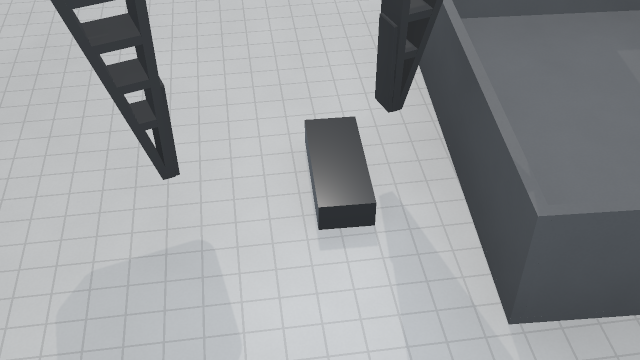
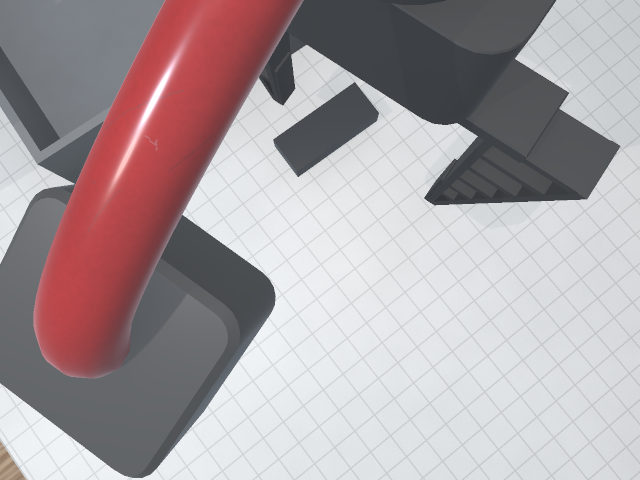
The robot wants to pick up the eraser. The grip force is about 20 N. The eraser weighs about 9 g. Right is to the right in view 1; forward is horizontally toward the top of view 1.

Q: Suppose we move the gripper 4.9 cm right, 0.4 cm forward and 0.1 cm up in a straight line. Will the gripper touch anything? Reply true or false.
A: true
